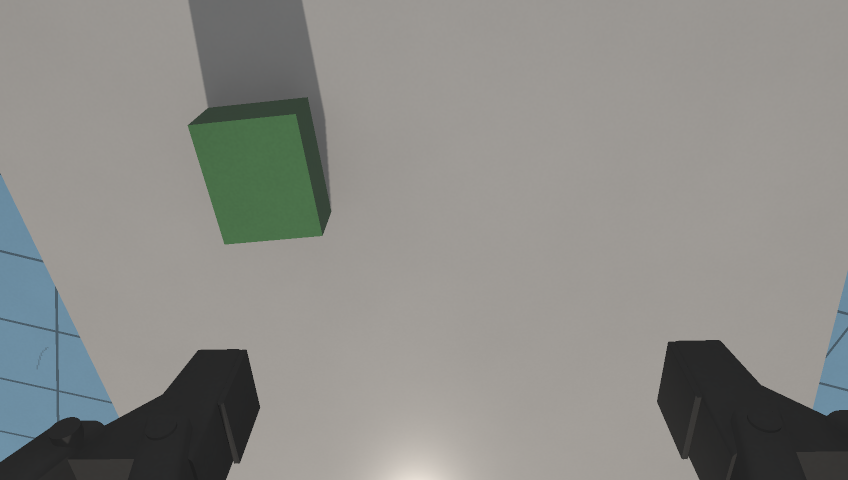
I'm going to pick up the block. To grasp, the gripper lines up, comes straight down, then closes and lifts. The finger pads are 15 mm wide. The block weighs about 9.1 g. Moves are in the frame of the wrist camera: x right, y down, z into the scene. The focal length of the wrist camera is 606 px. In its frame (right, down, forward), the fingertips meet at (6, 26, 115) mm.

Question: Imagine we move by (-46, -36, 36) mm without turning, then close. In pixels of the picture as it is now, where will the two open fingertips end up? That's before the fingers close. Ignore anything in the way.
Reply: (111, 203) and (417, 194)

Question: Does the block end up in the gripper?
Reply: Yes.
